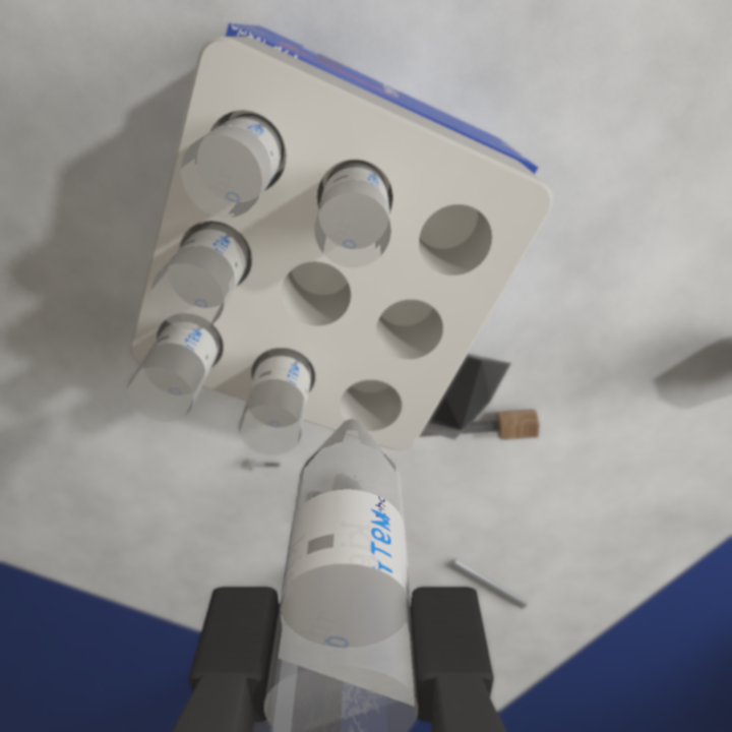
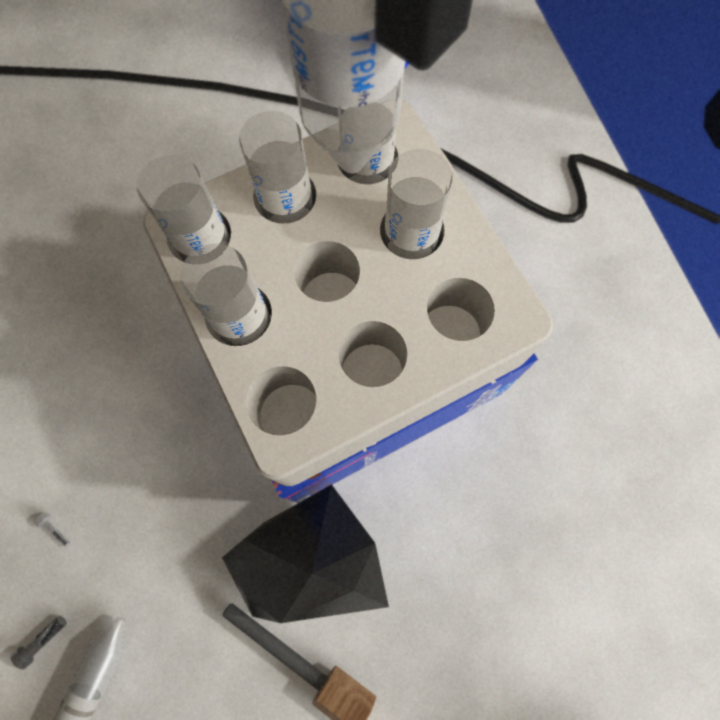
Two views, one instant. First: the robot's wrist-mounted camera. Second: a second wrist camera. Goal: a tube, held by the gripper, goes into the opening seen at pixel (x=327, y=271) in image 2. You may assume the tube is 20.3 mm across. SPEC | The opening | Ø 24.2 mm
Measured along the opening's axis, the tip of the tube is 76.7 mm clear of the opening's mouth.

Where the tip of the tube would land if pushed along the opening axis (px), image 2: (357, 292)
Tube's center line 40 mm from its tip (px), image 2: (346, 16)
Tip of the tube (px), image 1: (351, 428)
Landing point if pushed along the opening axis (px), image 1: (356, 293)
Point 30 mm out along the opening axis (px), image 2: (320, 230)
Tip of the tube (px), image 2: (352, 163)

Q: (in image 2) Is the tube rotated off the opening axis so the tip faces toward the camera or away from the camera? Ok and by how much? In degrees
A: 0 deg

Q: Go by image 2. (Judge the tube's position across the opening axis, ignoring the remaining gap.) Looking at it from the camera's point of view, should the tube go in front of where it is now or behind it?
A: behind

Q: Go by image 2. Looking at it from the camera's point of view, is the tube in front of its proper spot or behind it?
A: front
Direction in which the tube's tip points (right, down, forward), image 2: [0.01, 0.28, 0.96]
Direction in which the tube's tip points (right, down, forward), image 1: [0.00, -0.50, 0.86]
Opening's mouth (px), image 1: (316, 294)
